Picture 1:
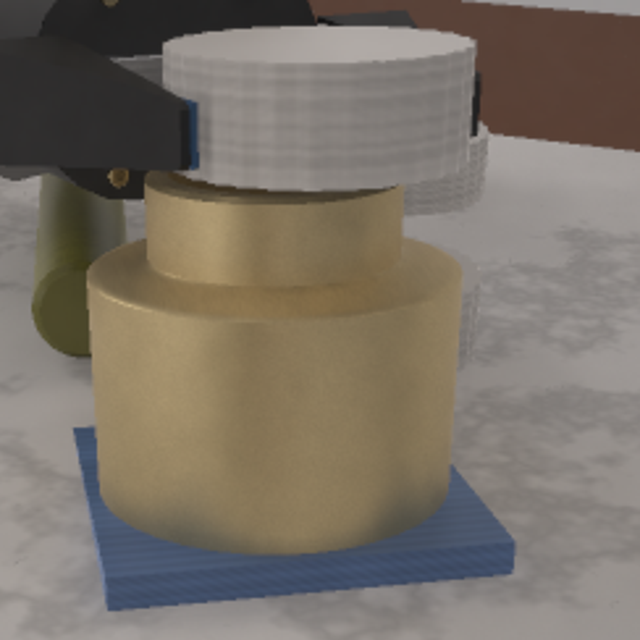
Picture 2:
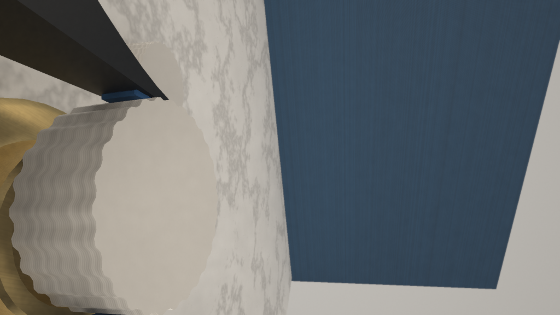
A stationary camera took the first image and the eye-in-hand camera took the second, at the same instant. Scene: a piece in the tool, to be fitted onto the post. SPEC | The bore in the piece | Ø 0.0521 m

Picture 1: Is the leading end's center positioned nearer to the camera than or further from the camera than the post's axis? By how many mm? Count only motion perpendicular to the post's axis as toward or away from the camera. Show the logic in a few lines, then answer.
Picture 1: leading end at x=316, y=159, post at x=274, y=171
Picture 2: leading end at x=110, y=204, post at x=88, y=226
Let g be the gap along the axis, d the offset away from picture 1's camera, and s the offset to the right in picture 1
s ≈ 8.0 mm
In picture 1 it looks 2.0 mm out along the axis: 0.98 g + 0.19 d = 2.0
In picture 2 it looks 5.1 mm out along the axis: 0.72 g - 0.6 d + 0.35 s = 5.1
Solving: g = 2.3 mm, d = -1.1 mm
Answer: 1.1 mm nearer

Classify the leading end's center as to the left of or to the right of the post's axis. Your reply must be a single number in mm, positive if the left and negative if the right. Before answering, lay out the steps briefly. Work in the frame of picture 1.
Leading end at x=316, y=159, post at x=274, y=171
Gap along the axis ≈ 2.3 mm
Pushed straight on, it lands at x=315, y=172
Its miss has a component of 41.8 px to the right
Scale that way ≈ 5.19 px/mm
Offset = 41.8 / 5.19 = 8.1 mm
Answer: -8.1
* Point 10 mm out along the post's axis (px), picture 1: x=274, y=116
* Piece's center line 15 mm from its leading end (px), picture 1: x=317, y=76
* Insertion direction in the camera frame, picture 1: [0.02, 0.88, 0.48]
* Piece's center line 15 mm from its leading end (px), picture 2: x=155, y=202
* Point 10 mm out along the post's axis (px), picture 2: x=118, y=226
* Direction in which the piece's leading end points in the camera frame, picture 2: [-0.97, 0.06, 0.24]
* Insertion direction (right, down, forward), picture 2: [-0.97, 0.06, 0.24]
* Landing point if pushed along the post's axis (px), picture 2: x=103, y=204

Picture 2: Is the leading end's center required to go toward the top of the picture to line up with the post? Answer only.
No

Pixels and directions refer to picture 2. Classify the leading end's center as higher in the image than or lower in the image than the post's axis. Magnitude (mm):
6.2 mm higher
